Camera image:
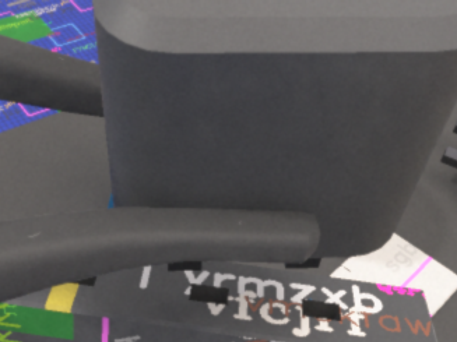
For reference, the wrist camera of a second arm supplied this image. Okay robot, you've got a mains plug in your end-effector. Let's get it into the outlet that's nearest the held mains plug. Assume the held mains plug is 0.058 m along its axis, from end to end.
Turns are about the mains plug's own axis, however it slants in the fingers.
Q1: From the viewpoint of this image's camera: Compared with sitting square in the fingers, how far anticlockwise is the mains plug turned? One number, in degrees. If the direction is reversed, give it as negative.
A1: -0.3
